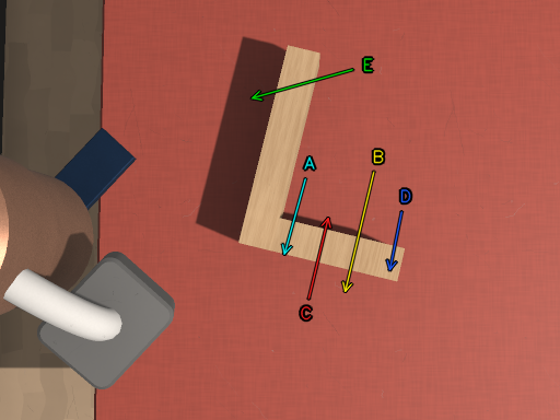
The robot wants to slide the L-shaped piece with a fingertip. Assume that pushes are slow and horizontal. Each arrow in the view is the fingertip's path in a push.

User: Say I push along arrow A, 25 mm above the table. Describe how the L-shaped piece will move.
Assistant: It slides along with almost no turn.

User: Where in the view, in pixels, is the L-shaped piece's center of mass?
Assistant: (302, 188)

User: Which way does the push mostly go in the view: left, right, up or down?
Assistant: down

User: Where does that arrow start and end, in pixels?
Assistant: From (305, 178) to (284, 253)
